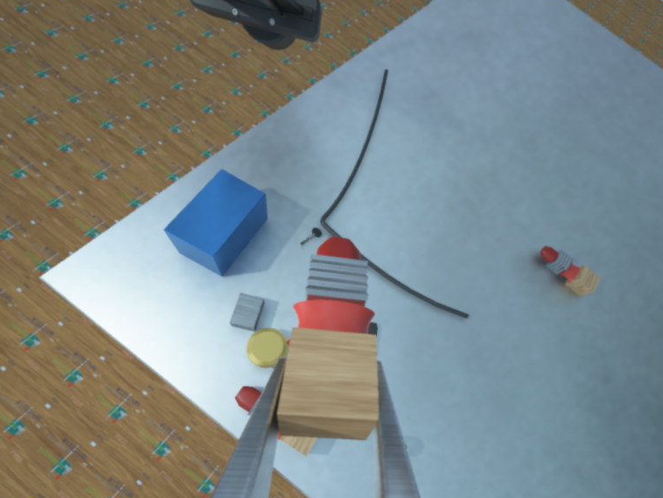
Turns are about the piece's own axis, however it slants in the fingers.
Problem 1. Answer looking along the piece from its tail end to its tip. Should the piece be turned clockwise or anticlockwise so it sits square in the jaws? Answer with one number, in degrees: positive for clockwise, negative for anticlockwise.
-7

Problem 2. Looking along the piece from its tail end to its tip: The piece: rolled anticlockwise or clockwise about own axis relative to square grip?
Clockwise

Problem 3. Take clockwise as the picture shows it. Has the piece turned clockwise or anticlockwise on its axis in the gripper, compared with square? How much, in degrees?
Clockwise, 7°
